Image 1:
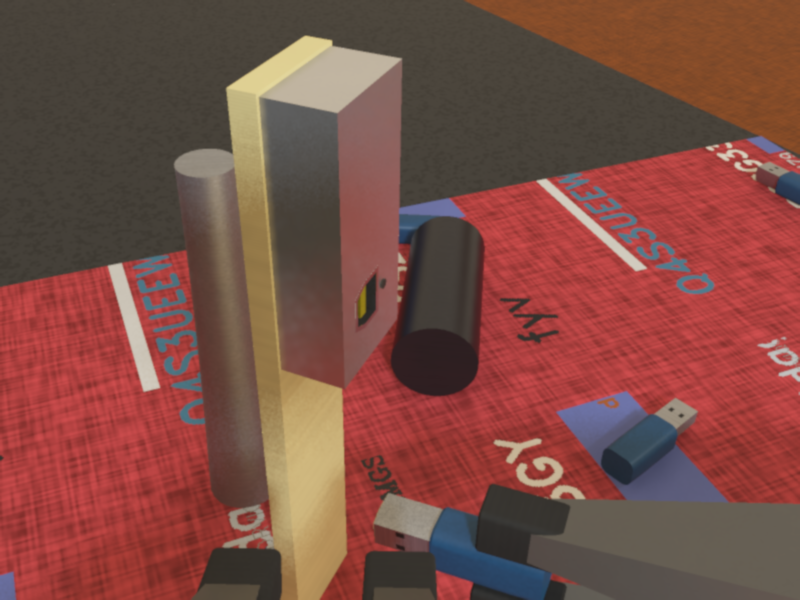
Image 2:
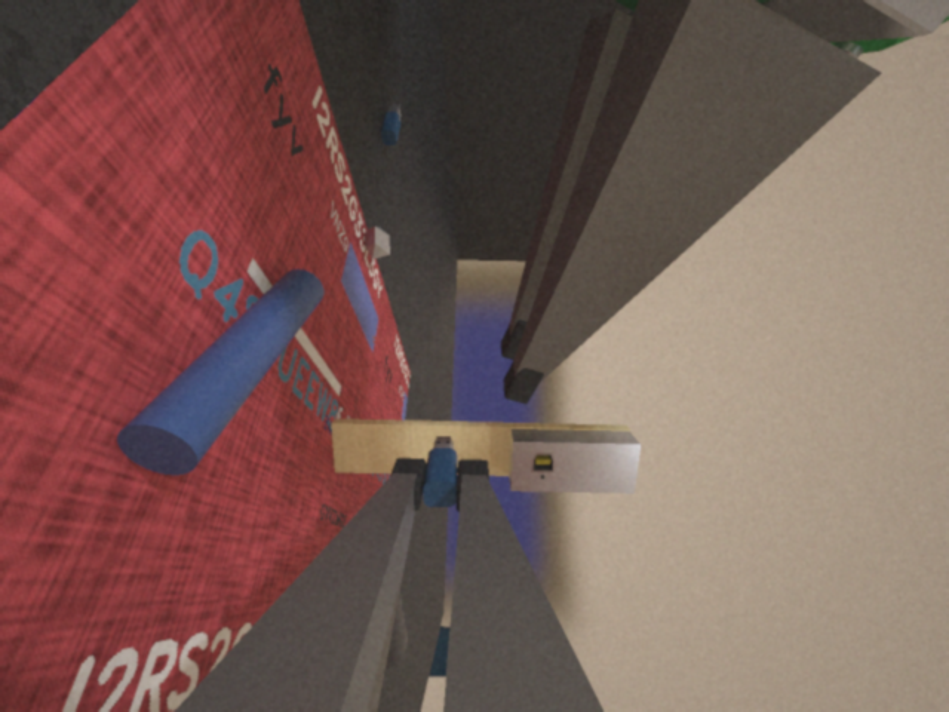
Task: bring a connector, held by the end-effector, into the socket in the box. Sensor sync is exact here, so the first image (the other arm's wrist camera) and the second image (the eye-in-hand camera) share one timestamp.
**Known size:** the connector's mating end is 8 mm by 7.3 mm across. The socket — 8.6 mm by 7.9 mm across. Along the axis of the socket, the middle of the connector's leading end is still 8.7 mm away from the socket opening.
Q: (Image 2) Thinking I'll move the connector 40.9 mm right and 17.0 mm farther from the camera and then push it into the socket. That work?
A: No. Tilt the connector's back end 3° left, pivoting on its tip. Then make that move, and guide it straight in.
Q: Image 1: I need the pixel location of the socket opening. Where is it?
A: [366, 302]
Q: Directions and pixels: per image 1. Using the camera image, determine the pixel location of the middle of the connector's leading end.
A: [381, 519]
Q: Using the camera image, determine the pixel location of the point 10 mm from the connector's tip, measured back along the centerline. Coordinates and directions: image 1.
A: [427, 534]
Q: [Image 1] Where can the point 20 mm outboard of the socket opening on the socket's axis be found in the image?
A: [469, 330]
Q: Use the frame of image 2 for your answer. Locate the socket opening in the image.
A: [543, 462]
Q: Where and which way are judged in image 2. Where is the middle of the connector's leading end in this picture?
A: [443, 444]
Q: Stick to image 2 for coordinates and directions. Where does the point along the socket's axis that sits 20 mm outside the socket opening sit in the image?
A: [552, 489]
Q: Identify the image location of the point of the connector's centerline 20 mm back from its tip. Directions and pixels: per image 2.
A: [441, 470]
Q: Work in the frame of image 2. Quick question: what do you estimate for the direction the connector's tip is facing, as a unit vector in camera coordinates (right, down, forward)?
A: [-0.04, -0.25, 0.97]
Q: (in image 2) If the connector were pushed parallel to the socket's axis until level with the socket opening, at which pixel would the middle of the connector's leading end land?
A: [445, 434]
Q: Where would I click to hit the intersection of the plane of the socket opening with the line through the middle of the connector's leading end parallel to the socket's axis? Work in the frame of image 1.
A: [341, 505]
